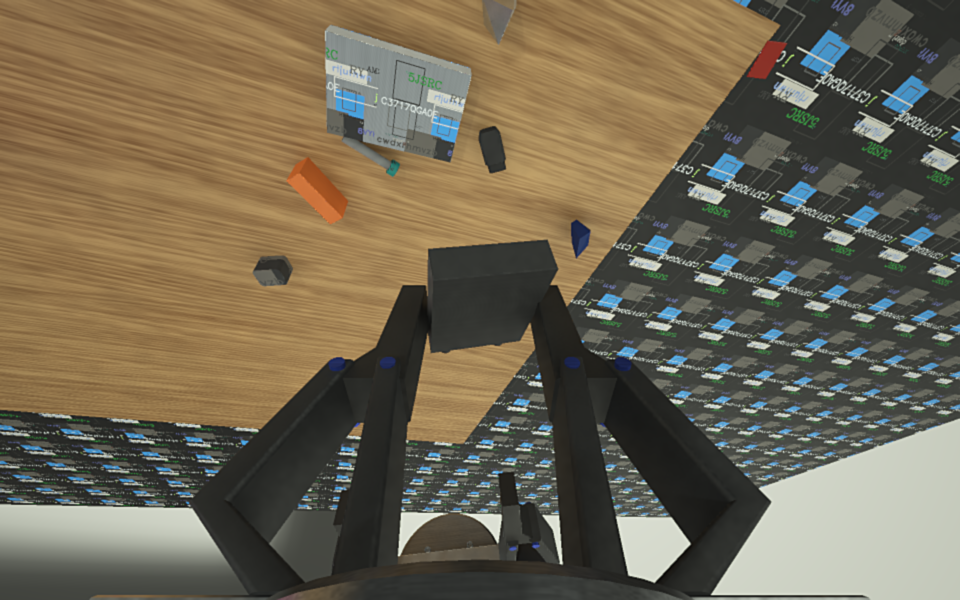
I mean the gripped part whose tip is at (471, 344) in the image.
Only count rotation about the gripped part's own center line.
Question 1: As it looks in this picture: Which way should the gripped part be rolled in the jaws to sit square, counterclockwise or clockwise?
clockwise
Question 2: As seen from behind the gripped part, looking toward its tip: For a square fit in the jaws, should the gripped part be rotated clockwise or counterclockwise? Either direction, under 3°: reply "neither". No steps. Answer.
clockwise
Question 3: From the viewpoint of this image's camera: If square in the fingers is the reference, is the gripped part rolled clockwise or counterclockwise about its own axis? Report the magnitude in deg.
11° counterclockwise
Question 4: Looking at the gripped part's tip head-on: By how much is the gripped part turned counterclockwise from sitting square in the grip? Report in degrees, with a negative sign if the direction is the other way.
-11
